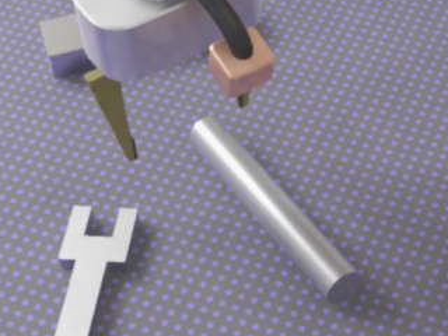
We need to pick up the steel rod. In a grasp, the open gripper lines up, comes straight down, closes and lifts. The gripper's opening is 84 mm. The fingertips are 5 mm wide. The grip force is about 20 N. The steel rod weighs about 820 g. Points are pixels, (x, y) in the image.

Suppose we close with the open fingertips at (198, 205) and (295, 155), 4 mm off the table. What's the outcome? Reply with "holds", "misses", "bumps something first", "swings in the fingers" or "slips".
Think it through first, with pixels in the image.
Way in: clear.
The fingers overlap it by 24 mm from their tips.
Width at the pads: 26 mm
Once gripped, the pads press on it head-on.
Weight: about 820 g
Center of mass: (270, 204), 38 mm horizontally from the middle of where it's gripped
That's more twist than the pads can resist.
Answer: swings in the fingers
